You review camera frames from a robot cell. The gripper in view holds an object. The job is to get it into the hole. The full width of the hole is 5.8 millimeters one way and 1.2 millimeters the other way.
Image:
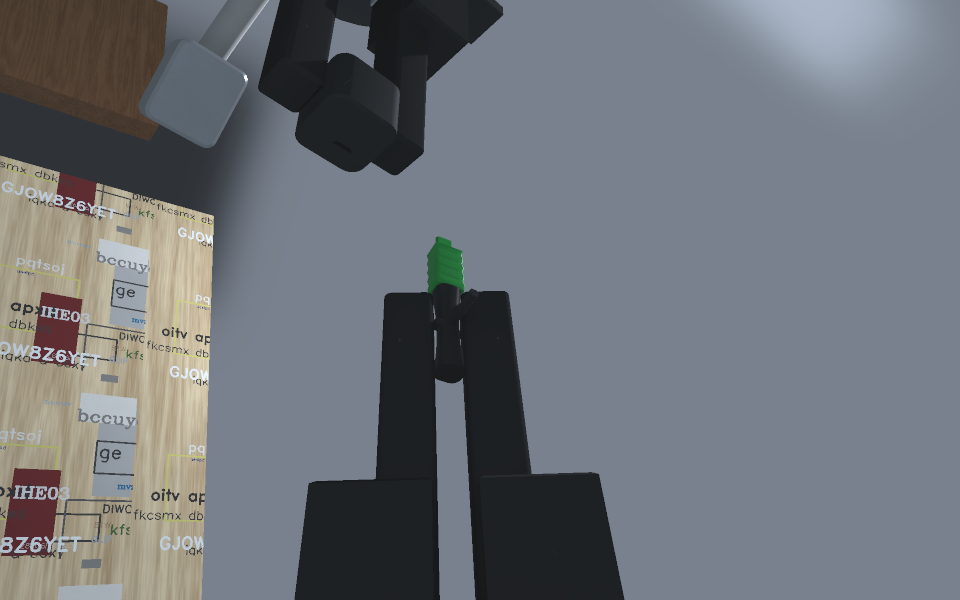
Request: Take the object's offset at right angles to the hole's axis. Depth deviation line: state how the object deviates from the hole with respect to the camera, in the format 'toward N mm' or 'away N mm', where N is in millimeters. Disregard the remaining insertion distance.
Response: away 18.0 mm
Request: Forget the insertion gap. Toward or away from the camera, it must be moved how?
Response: Toward the camera
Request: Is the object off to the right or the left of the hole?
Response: It's off to the right.
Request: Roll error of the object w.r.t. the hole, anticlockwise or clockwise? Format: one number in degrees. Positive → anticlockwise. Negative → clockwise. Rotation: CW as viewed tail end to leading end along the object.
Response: 14.7
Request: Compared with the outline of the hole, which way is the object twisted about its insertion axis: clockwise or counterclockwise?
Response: It's twisted counterclockwise.
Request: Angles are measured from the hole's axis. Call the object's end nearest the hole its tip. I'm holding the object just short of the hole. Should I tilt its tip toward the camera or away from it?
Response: Toward the camera.
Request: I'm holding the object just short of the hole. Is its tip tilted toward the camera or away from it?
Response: Away from the camera.
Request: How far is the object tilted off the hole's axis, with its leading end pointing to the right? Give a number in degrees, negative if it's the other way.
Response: -1.1
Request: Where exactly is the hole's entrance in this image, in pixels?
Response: (343, 146)
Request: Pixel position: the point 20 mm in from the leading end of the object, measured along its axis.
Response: (446, 292)
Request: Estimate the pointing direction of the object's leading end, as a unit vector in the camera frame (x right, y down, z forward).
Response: [-0.06, -0.71, 0.70]
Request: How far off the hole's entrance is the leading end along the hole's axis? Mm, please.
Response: 12.0 mm
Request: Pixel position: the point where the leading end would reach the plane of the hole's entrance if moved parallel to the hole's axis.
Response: (444, 205)
